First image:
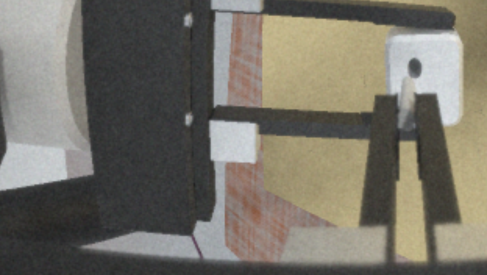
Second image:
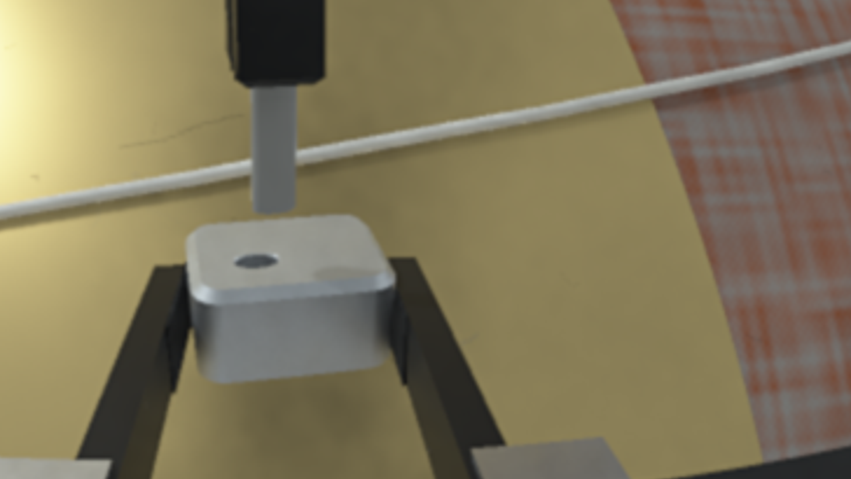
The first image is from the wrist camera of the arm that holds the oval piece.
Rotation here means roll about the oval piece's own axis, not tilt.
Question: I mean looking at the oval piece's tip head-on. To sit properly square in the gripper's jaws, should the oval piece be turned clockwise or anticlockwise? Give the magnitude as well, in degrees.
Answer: 8° anticlockwise

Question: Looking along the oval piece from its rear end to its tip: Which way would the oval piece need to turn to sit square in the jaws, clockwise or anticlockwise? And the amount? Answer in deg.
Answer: 8° clockwise
